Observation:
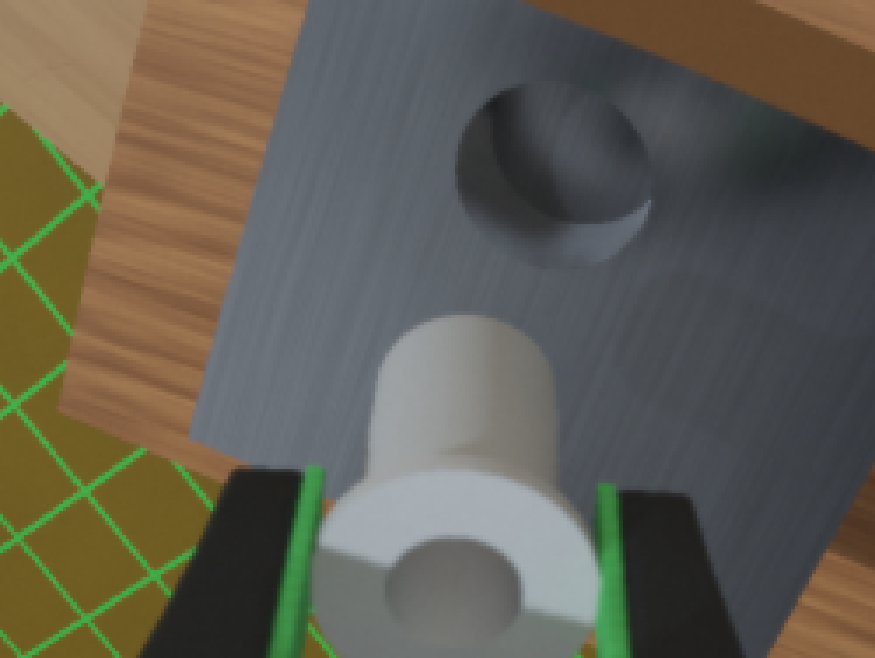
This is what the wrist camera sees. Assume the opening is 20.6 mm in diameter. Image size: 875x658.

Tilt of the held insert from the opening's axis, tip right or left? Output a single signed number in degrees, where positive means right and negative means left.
-13

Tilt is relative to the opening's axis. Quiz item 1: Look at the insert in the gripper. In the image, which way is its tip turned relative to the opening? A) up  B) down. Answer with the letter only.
A

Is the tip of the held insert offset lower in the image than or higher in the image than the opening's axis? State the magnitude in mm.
Lower, 10.7 mm

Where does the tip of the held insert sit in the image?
(466, 394)

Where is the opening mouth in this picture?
(552, 177)

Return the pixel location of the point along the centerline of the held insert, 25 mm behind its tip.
(456, 562)

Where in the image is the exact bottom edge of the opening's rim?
(550, 270)

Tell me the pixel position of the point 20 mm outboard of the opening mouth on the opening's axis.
(505, 242)

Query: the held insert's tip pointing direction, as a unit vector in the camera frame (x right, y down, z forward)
[0.03, -0.62, 0.79]

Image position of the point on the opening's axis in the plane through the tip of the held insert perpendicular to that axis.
(475, 284)

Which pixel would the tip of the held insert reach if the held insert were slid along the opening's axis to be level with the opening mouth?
(543, 272)

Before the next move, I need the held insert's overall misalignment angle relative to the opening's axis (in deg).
14 degrees
